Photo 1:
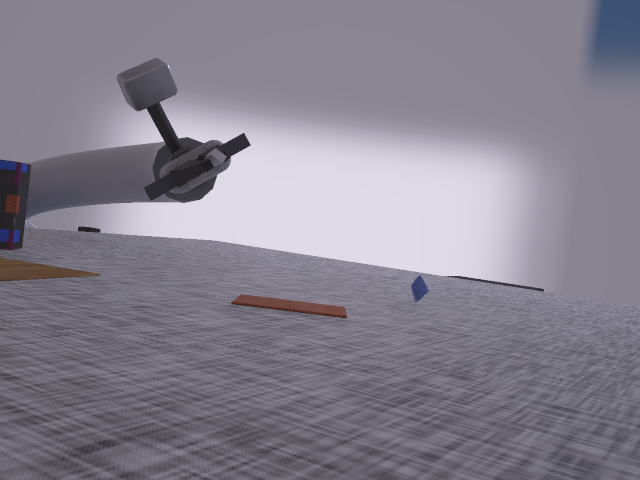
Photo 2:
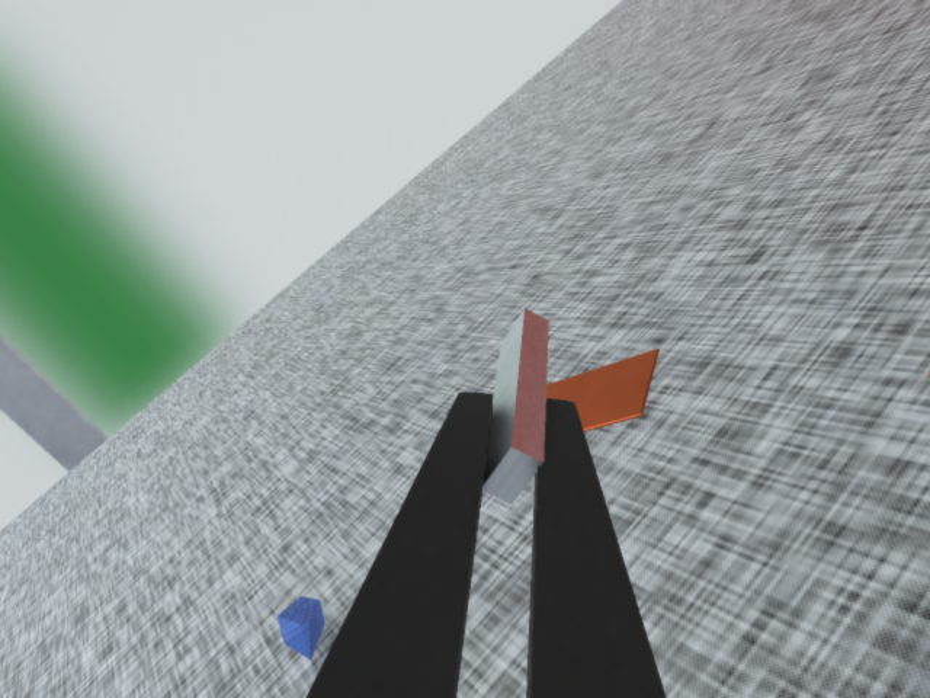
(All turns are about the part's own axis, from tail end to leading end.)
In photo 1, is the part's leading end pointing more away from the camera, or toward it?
Toward
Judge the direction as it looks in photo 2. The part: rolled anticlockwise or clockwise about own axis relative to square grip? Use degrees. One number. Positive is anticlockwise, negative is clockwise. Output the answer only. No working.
-25
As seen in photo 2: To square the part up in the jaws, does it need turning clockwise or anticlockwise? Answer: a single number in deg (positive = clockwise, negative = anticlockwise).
-25
